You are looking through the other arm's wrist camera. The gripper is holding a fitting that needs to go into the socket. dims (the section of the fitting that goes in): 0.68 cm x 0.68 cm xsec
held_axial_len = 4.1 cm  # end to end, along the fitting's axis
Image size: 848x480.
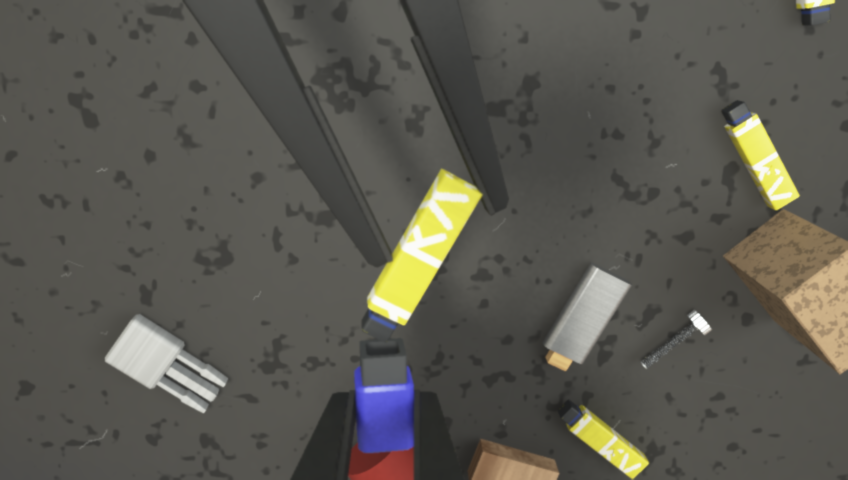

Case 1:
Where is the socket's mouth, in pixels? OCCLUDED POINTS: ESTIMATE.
[382, 348]

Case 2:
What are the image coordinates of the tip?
[373, 331]

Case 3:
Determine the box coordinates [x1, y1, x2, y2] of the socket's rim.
[365, 340, 400, 356]

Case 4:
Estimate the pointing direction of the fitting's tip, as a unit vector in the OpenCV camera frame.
[-0.49, 0.84, 0.21]

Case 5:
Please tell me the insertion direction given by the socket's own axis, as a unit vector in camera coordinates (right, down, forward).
[0.01, 0.96, 0.28]

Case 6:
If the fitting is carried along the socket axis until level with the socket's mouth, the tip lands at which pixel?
[374, 348]

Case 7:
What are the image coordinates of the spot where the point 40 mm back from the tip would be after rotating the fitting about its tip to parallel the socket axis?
[368, 162]

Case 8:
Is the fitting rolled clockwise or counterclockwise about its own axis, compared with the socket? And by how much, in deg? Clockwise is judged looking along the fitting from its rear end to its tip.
clockwise, 2 degrees

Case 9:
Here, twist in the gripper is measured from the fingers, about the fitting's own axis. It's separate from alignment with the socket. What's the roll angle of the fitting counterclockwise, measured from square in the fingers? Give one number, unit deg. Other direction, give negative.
-2

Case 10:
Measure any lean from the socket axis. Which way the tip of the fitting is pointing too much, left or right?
It points too much to the left.

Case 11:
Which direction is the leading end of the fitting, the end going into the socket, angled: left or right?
left

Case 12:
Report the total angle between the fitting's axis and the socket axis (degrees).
30 degrees
